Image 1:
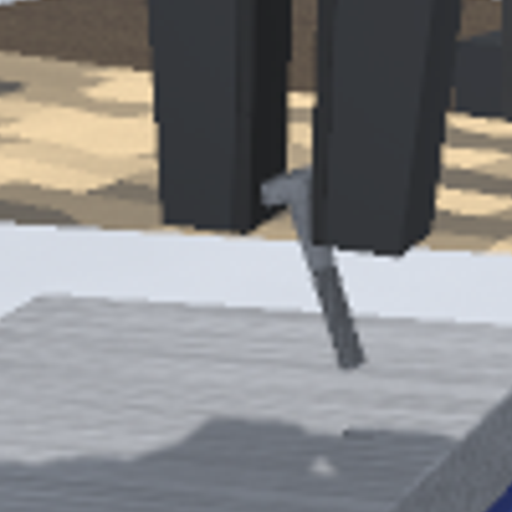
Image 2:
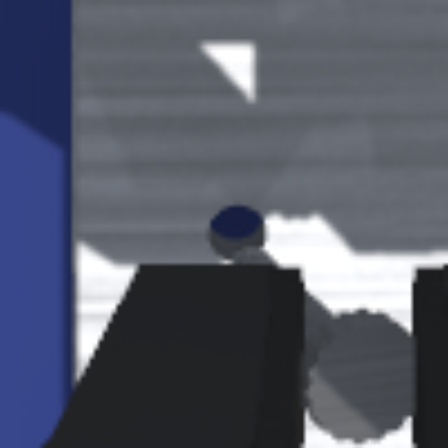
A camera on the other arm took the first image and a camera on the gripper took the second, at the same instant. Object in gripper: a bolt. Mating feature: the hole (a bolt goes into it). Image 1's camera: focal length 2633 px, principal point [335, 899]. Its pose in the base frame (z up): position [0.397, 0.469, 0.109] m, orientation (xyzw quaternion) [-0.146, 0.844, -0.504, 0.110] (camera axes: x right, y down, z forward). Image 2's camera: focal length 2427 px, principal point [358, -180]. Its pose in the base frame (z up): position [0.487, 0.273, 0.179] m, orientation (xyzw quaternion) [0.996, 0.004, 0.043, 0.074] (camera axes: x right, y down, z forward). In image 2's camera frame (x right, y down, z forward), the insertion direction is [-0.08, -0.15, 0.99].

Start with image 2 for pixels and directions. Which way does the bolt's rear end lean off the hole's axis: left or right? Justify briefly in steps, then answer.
Tip at [249, 268]
20 mm back along its center line: [366, 381]
If it were straight, that would be at [264, 388]
The difference has a component of 102.9 px right
At about 18.08 px/mm, that's 102.9 / 18.08 = 5.7 mm
Its rear end leans asin(5.7 / 20) = 17° that way, so its tip points left
=> Right
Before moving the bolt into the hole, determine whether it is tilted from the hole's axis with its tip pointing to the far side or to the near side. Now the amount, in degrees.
Near side, 2°
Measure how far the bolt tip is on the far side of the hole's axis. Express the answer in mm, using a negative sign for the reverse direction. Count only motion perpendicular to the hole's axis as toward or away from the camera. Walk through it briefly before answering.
Image 2: tip at [249, 268], hole at [237, 233]
Image 1: tip at [353, 366], hole at [360, 433]
Let g be the gap along the axis, d the offset away from image 2's camera, and s the offset to the right in image 2
s ≈ 0.5 mm
In image 2 it looks 2.3 mm out along the axis: 0.31 g + 0.95 d = 2.3
In image 1 it looks 6.7 mm out along the axis: 0.95 g + 0.3 d + 0.08 s = 6.7
Solving: g = 7.0 mm, d = 0.1 mm
=> 0.1
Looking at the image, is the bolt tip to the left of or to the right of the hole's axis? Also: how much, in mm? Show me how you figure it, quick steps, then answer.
Tip at [249, 268], hole at [237, 233]
Gap along the axis ≈ 7.0 mm
Pushed straight in, it lands at [245, 233]
Its miss has a component of 7.7 px right
Scale that way ≈ 15.18 px/mm
Offset = 7.7 / 15.18 = 0.5 mm
=> Right, 0.5 mm
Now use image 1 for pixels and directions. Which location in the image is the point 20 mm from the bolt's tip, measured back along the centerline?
[293, 175]
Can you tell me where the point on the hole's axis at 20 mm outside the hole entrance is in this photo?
[354, 240]
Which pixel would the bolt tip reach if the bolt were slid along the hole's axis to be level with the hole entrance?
[356, 432]
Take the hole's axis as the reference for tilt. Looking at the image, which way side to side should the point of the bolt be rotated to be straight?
Left
